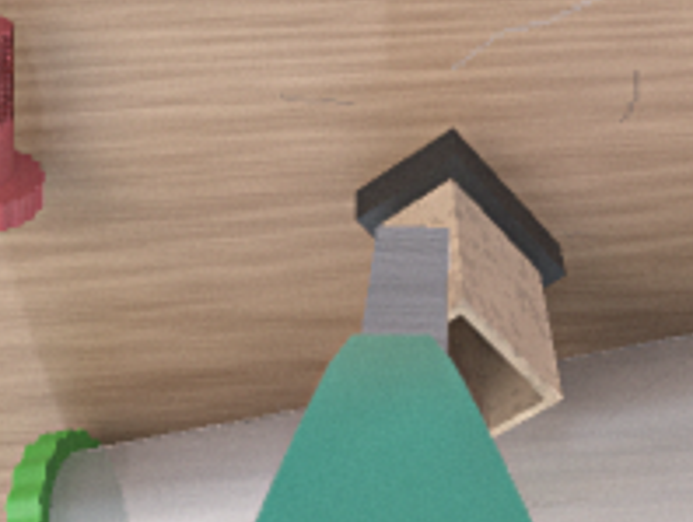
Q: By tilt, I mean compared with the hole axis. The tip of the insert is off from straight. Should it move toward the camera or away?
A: toward
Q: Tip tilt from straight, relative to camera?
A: 7° away from the camera.
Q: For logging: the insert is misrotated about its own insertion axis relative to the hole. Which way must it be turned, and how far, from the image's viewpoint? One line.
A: counterclockwise 38 degrees
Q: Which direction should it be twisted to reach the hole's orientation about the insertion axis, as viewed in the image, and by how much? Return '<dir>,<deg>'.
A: counterclockwise,38
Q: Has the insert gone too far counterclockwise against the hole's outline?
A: No
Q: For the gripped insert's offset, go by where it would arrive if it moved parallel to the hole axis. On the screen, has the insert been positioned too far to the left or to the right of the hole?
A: It has been positioned too far to the left.
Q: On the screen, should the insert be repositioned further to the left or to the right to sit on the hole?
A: It should be repositioned further to the right.
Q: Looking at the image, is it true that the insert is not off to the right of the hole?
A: Yes
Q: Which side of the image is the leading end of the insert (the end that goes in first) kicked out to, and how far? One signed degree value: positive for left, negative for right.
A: -4°
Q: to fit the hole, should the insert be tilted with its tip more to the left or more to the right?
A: left
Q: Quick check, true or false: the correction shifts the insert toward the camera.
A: False
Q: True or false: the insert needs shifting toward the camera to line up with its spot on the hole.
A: False
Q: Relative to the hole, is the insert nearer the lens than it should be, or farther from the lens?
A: Nearer
